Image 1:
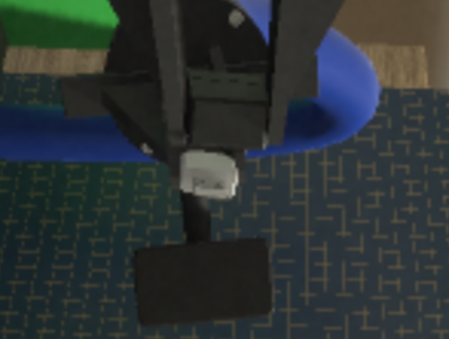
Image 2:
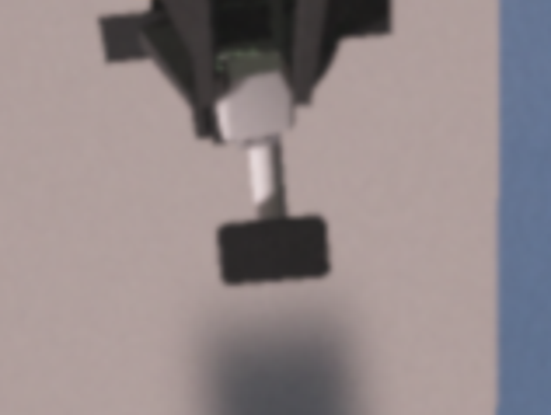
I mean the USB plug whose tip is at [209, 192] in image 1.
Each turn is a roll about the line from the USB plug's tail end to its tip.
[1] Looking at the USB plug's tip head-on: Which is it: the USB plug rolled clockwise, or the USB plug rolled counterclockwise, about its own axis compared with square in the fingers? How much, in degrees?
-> 12° clockwise

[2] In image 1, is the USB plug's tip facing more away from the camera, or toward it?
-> toward
